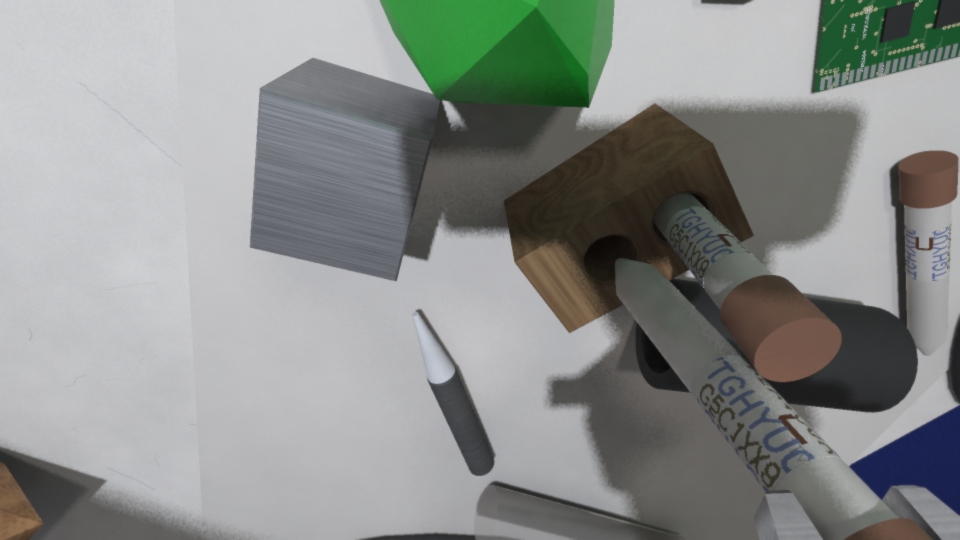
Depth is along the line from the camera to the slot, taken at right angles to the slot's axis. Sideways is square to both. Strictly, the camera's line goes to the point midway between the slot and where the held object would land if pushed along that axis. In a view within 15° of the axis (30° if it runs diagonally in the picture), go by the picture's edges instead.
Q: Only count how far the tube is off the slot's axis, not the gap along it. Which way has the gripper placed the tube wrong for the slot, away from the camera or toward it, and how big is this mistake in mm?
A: Away from the camera, 2 mm.
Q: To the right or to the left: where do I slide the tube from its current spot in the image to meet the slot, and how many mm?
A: To the left, 2 mm
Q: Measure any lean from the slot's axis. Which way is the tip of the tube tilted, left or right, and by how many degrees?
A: Left, 8 degrees
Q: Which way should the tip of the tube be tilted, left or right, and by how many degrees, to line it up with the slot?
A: Right, 8 degrees
